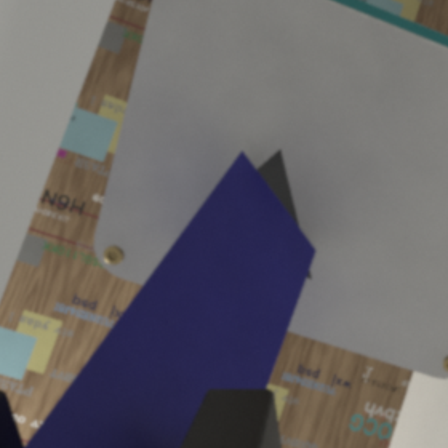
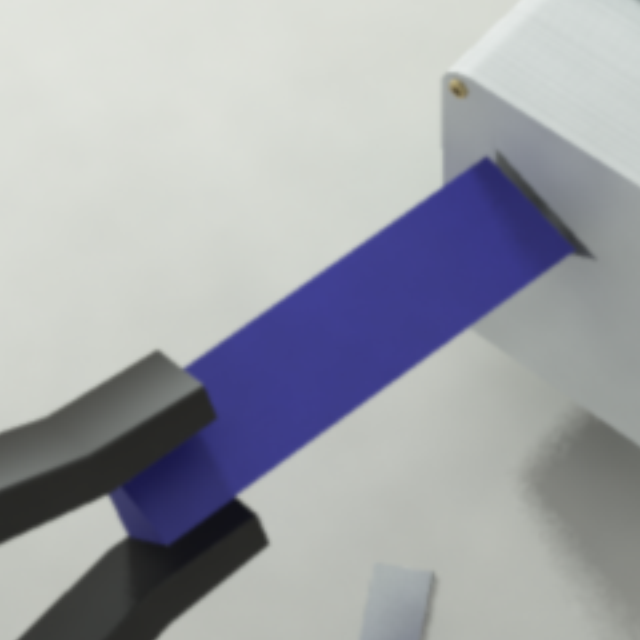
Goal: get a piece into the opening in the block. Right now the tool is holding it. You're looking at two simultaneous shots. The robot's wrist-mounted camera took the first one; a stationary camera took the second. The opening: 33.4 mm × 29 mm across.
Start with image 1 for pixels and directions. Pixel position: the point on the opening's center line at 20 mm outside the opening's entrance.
(242, 243)
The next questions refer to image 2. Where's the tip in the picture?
(526, 220)
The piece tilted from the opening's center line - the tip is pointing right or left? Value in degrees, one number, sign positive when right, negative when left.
9.0
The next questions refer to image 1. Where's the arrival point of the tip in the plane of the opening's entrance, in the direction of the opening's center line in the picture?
(253, 216)
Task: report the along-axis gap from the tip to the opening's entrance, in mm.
2.4
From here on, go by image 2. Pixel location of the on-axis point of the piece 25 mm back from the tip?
(440, 282)
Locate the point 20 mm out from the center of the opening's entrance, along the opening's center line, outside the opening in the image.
(471, 272)
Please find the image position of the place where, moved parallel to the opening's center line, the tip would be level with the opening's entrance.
(533, 214)
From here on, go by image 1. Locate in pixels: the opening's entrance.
(257, 222)
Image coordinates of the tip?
(251, 218)
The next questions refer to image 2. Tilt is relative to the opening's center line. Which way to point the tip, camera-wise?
Away from the camera.
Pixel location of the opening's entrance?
(529, 215)
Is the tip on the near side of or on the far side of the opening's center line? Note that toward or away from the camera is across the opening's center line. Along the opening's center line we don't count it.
near side
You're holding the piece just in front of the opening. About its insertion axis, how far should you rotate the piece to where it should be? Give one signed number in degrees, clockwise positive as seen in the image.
+21.1°
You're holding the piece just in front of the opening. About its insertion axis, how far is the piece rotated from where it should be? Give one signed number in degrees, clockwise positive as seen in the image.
-21.1°
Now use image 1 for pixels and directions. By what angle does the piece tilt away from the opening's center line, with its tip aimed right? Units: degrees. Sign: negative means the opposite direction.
3.2
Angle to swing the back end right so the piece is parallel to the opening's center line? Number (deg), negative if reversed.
3.2
